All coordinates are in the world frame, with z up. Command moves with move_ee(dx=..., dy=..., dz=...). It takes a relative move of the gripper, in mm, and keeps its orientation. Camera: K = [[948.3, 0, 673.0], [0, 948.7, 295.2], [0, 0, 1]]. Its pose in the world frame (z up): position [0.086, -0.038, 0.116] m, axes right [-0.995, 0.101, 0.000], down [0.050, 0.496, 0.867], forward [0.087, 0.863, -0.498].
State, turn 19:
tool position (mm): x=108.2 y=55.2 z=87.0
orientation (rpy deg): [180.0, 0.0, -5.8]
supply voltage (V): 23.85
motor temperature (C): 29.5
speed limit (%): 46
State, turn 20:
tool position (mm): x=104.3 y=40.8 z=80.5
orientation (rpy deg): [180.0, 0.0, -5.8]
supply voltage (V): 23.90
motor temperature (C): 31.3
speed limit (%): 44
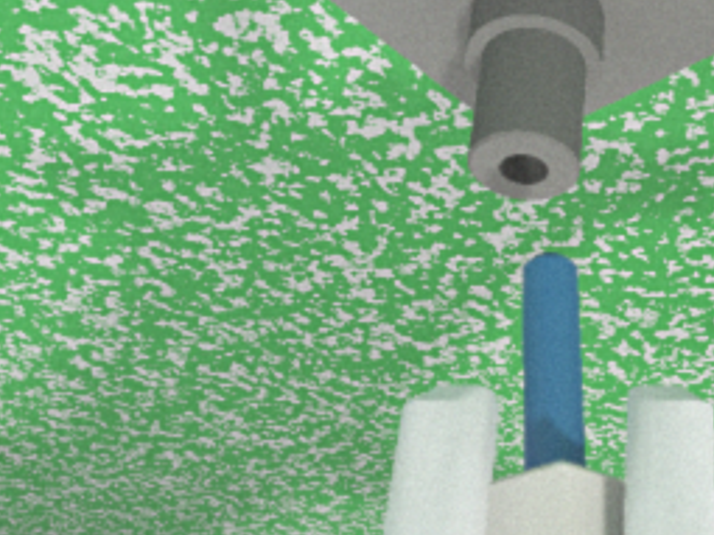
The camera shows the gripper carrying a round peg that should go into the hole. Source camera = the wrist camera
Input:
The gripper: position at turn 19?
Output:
x=108.2 y=55.2 z=87.0
